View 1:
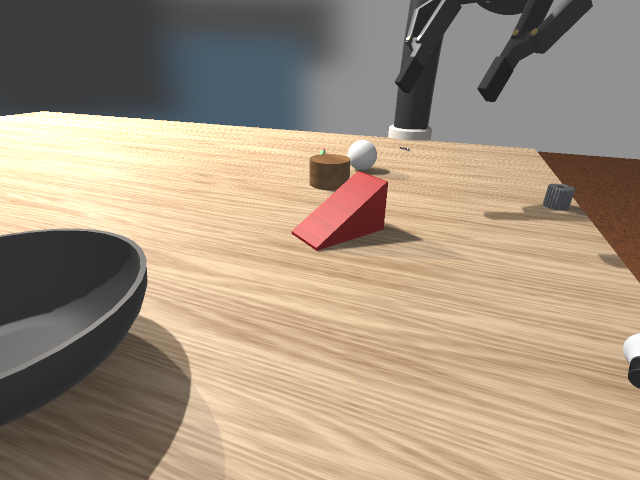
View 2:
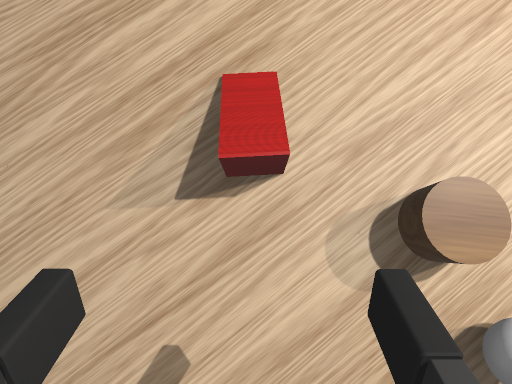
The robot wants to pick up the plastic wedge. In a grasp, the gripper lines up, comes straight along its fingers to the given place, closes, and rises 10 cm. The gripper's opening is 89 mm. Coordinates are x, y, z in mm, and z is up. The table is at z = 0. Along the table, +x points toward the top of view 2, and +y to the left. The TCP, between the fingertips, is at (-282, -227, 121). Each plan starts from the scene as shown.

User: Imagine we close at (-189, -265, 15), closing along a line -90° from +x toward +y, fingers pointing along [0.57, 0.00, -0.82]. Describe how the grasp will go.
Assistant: A finger hits the plastic wedge on the way in.

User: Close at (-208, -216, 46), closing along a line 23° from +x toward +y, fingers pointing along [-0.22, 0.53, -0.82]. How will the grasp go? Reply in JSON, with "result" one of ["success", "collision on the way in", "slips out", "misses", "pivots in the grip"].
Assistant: {"result": "slips out"}

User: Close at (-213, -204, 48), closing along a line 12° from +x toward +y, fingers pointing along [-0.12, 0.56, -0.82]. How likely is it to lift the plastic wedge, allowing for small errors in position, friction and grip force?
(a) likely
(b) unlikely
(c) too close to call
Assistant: b

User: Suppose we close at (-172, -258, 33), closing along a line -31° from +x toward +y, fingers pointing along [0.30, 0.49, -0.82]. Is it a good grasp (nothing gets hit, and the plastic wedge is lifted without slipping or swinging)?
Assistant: No.

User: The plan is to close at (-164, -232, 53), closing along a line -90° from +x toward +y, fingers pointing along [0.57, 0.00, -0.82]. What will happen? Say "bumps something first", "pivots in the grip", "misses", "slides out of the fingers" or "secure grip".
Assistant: misses

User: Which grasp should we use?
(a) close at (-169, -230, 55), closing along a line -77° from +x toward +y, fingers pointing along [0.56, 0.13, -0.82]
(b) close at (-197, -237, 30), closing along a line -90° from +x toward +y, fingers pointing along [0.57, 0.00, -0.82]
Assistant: (b)

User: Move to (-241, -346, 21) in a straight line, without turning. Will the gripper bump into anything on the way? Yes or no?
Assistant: Yes
